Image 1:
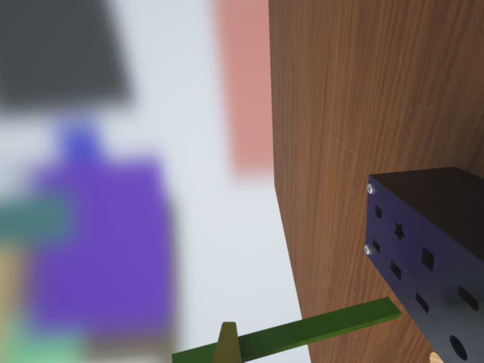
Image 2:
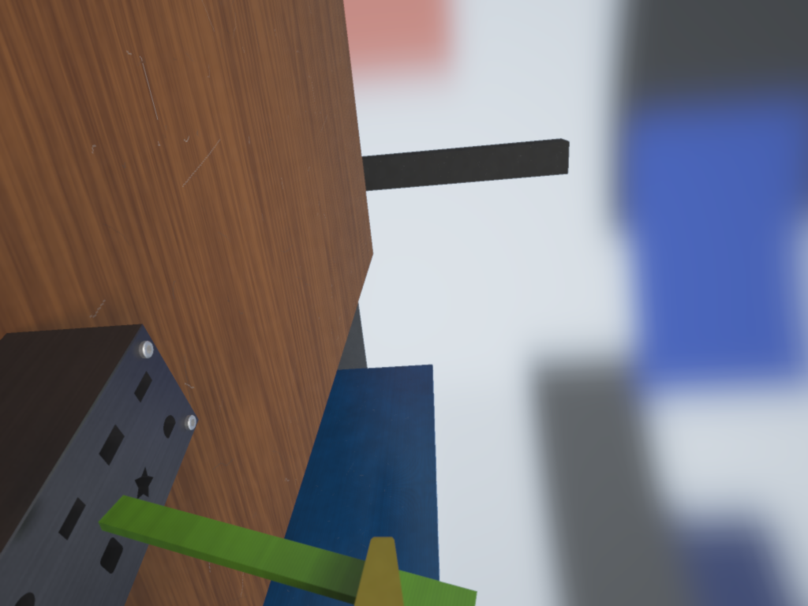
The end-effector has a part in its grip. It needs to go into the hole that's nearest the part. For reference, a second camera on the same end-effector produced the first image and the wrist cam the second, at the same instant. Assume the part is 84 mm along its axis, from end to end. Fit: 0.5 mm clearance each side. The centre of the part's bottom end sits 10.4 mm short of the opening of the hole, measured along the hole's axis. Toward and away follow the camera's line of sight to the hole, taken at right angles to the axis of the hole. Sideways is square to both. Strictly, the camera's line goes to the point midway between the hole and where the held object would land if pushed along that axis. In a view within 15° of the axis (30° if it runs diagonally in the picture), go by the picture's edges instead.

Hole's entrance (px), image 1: (421, 302)
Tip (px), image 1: (393, 306)
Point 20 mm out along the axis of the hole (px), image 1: (369, 306)
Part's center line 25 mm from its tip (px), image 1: (336, 322)
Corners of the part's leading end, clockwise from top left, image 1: (388, 296), (401, 312), (399, 317), (386, 301)
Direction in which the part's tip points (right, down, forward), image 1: [0.96, -0.13, 0.24]
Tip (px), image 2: (112, 512)
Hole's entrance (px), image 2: (72, 518)
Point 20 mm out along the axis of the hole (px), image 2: (154, 515)
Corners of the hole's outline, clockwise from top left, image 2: (77, 496), (85, 505), (67, 540), (58, 532)
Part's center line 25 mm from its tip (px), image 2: (207, 538)
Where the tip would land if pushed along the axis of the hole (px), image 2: (70, 514)
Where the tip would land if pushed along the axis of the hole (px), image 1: (420, 304)
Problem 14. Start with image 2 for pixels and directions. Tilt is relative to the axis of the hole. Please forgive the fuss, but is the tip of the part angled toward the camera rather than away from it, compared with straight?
No
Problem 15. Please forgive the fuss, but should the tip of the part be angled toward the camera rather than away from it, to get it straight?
Yes
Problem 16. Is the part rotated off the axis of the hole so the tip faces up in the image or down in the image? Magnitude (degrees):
Up, 14 degrees
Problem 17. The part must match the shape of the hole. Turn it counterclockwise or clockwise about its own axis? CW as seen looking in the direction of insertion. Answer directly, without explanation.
Counterclockwise
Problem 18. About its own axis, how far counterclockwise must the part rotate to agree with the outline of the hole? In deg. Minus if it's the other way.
11
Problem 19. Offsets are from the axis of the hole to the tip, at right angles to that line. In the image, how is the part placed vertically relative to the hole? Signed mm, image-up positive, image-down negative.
+1.0 mm
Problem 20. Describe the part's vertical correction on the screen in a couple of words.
Move it down
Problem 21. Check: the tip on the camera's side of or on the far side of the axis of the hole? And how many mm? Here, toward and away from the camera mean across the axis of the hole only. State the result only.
Camera's side, 1.1 mm
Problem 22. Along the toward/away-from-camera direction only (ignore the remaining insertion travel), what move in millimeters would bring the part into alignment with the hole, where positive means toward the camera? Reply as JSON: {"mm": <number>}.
{"mm": -1.1}
